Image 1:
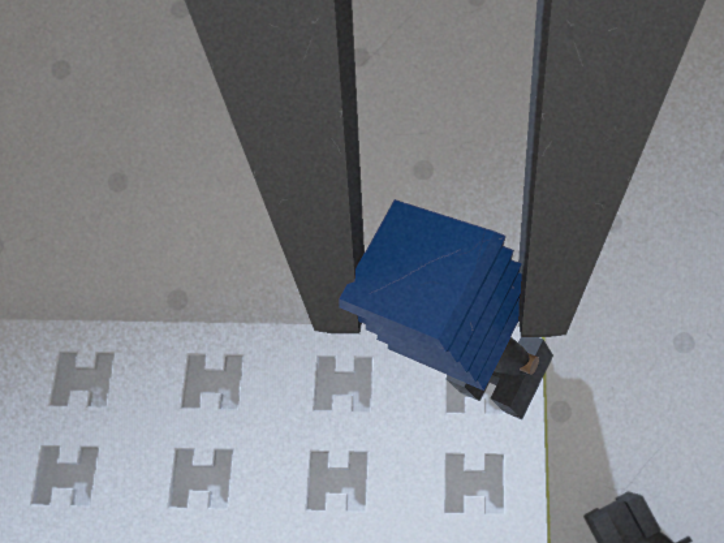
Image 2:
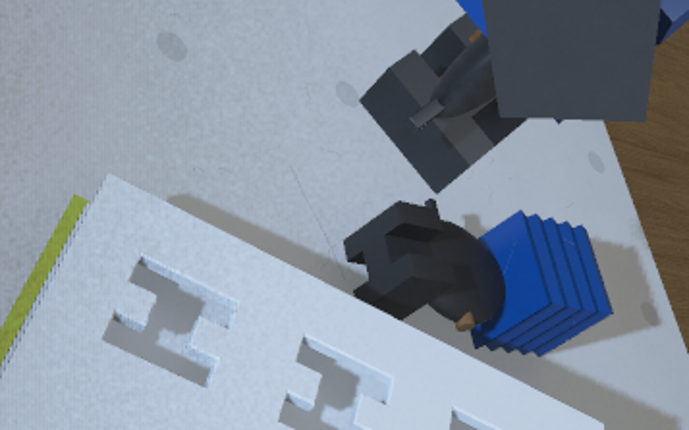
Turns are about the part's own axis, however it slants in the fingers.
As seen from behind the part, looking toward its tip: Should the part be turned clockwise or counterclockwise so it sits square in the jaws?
Counterclockwise

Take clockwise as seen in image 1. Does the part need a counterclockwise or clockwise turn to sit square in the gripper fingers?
Counterclockwise

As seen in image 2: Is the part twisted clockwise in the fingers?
Yes

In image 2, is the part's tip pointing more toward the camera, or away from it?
Away

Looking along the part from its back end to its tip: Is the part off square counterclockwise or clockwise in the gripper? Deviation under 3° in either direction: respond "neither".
Clockwise
